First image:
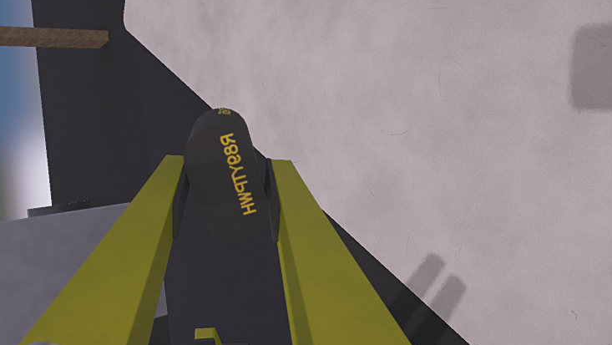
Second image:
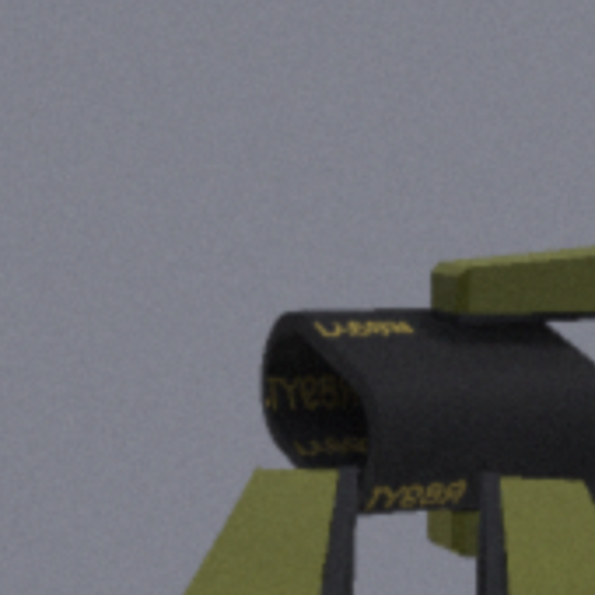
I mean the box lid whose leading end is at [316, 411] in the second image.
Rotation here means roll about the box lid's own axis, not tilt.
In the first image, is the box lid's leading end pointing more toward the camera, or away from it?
away
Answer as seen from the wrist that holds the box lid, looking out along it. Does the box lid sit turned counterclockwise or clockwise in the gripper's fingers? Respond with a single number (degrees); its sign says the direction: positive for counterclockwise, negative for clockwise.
+19
